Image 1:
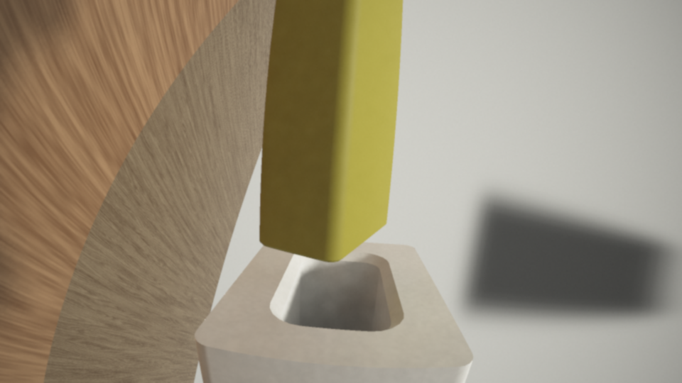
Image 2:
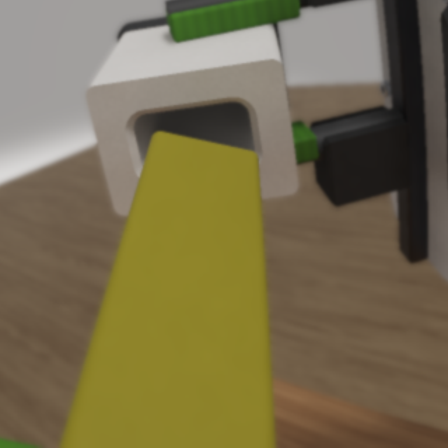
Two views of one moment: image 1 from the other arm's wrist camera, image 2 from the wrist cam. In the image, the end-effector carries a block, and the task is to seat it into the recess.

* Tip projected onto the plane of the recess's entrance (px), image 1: (327, 284)
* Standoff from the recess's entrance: 7.3 mm
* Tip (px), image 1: (331, 233)

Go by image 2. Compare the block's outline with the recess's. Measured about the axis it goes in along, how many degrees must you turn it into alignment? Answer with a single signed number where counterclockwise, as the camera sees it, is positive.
+21.8 degrees
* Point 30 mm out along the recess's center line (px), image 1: (356, 60)
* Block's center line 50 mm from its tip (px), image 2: (177, 365)
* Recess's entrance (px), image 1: (339, 280)
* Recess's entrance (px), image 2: (193, 142)
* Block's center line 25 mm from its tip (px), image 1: (345, 39)

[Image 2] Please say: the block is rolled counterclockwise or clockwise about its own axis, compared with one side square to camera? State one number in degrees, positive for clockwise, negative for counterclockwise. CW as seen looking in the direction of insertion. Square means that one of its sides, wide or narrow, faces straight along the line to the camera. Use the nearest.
6.1
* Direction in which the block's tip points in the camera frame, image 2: [0.06, -0.30, 0.95]

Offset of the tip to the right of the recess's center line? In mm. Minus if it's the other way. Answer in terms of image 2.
1.8

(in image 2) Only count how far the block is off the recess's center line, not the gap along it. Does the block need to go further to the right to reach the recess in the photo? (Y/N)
N

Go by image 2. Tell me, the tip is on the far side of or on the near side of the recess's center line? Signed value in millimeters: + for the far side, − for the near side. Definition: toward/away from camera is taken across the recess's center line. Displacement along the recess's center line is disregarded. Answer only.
1.1
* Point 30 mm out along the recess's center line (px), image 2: (181, 227)
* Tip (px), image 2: (201, 166)

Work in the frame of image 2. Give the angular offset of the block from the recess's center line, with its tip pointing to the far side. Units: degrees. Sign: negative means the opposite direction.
0.0
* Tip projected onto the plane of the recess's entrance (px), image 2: (203, 149)

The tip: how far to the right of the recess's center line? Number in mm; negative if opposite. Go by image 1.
-1.6

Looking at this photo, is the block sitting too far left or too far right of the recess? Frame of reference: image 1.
It's sitting too far left.
